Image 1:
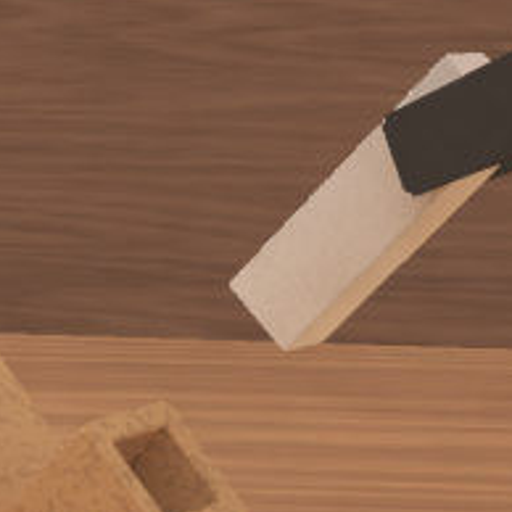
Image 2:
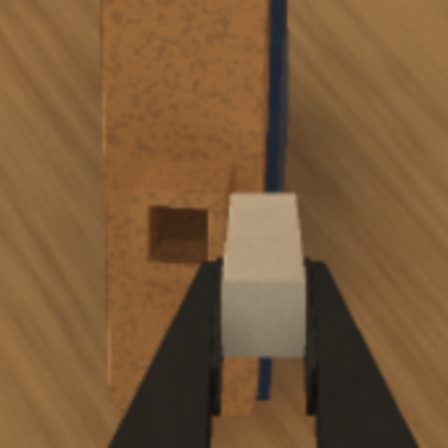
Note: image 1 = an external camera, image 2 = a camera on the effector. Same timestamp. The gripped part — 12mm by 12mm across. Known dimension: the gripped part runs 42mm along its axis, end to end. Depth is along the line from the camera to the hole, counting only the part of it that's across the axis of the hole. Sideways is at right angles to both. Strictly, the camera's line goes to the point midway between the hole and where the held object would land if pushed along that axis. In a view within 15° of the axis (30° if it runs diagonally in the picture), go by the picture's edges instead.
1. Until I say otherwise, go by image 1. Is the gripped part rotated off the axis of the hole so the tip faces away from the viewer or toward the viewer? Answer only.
toward

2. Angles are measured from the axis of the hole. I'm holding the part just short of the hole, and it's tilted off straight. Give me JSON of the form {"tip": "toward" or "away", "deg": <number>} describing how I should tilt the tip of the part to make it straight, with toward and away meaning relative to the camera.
{"tip": "away", "deg": 4}

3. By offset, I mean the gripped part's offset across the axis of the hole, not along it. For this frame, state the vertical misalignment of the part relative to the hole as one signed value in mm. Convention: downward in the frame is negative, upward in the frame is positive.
+5 mm

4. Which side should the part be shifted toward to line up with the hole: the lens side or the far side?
the lens side

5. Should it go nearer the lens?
Yes

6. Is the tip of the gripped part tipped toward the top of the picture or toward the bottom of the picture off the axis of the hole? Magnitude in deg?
1° down

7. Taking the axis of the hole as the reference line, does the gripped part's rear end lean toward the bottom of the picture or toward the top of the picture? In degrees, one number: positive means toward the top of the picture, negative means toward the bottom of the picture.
+1

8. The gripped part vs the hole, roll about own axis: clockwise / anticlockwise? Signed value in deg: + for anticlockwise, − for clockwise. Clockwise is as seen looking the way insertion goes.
+2

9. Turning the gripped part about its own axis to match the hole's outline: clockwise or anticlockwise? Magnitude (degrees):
2° clockwise
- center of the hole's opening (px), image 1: [168, 470]
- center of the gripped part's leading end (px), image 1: [276, 312]
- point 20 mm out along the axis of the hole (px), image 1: [264, 377]
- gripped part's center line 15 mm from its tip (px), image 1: [351, 236]
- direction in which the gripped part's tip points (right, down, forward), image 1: [-0.57, 0.61, 0.55]
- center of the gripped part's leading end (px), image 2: [263, 223]
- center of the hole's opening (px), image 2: [178, 236]
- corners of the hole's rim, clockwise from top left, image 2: [148, 207], [208, 210], [207, 266], [148, 263]
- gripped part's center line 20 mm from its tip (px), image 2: [263, 263]
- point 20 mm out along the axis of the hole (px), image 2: [161, 276]
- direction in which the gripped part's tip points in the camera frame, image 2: [0.00, -0.26, 0.97]
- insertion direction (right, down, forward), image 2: [0.07, -0.29, 0.95]
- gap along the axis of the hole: 16 mm
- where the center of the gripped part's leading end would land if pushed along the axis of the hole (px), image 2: [269, 195]
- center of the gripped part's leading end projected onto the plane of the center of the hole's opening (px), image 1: [201, 386]
